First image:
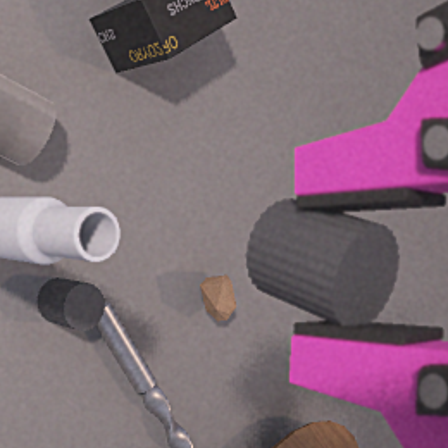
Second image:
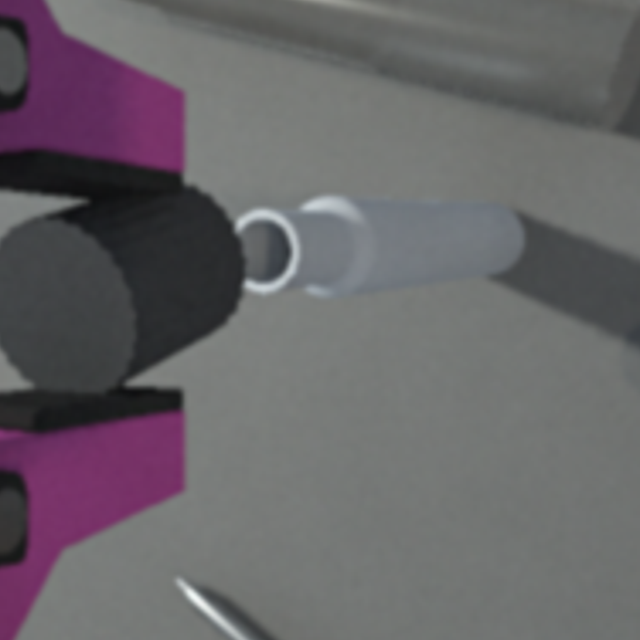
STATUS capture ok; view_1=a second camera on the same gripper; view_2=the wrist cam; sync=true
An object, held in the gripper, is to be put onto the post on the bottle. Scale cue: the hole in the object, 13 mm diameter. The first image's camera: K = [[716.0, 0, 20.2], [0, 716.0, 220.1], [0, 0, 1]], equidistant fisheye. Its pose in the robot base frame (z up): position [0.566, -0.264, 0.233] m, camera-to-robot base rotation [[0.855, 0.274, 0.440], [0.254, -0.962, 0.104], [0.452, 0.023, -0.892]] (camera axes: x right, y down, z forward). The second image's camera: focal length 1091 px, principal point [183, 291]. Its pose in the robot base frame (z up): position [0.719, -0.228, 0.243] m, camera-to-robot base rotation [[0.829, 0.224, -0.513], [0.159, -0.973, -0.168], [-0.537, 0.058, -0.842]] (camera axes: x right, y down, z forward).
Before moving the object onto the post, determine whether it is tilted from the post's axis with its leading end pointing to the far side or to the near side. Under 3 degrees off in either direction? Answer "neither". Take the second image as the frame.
neither
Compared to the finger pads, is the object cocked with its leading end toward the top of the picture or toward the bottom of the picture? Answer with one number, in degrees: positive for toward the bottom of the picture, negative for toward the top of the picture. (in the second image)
-14.8
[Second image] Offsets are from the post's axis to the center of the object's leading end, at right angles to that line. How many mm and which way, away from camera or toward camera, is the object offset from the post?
12 mm toward the camera.
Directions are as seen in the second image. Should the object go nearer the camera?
No
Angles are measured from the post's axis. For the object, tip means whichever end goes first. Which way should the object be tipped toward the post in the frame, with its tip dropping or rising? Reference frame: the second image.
dropping
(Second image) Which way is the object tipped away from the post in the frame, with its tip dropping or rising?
rising
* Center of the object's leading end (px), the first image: [281, 246]
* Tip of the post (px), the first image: [97, 234]
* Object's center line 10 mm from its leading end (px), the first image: [322, 261]
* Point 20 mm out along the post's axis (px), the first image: [155, 238]
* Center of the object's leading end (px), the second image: [174, 260]
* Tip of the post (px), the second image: [262, 251]
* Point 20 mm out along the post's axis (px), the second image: [187, 255]
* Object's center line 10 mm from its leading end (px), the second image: [119, 284]
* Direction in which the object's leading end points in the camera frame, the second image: [0.53, -0.26, 0.81]
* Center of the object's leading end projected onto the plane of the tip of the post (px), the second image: [339, 250]
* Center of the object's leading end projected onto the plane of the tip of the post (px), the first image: [142, 237]
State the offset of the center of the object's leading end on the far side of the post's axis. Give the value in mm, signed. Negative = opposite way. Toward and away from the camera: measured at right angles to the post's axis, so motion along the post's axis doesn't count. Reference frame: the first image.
12
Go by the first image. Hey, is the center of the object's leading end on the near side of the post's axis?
No
